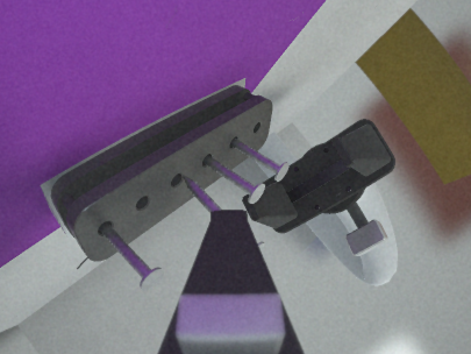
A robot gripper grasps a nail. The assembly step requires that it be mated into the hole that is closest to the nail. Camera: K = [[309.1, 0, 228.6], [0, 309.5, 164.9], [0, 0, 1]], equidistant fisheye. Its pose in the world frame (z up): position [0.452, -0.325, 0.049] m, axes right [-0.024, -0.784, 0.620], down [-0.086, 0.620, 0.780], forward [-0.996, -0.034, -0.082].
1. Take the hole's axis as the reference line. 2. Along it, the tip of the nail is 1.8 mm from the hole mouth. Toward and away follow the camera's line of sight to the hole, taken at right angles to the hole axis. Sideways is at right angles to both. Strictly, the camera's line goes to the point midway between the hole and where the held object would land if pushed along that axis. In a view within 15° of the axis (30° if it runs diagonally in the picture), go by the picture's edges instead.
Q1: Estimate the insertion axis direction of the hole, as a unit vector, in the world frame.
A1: [-0.41, 0.26, -0.88]
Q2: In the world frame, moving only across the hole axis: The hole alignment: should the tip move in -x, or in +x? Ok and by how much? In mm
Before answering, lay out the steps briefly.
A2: Move down in the image ≈ 3.4 mm, along [0.07, 0.96, 0.25]
Move away from the camera ≈ 1.4 mm, along [-0.91, -0.04, 0.41]
x: 3.4 × 0.07 + 1.4 × -0.91 = -1.0 mm
So: -x, 1.0 mm
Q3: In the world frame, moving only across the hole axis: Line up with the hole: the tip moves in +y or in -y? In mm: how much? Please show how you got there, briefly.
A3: Move down in the image ≈ 3.4 mm, along [0.07, 0.96, 0.25]
Move away from the camera ≈ 1.4 mm, along [-0.91, -0.04, 0.41]
y: 3.4 × 0.96 + 1.4 × -0.04 = 3.2 mm
So: +y, 3.2 mm
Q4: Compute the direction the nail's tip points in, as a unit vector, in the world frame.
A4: [-0.36, 0.11, -0.93]
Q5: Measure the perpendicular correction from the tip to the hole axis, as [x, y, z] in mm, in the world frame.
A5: [-1.0, 3.2, 1.4]
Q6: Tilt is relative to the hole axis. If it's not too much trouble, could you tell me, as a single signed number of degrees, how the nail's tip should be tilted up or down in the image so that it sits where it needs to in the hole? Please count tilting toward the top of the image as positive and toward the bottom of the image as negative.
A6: -9°
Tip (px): (183, 175)
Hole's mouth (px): (177, 180)
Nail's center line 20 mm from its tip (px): (211, 206)
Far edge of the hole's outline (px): (180, 182)
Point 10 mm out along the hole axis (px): (192, 192)
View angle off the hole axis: 56°
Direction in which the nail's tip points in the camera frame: [-0.65, -0.62, 0.43]
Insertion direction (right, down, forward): [-0.74, -0.49, 0.47]
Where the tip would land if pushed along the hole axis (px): (180, 173)
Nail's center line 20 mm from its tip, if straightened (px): (215, 200)
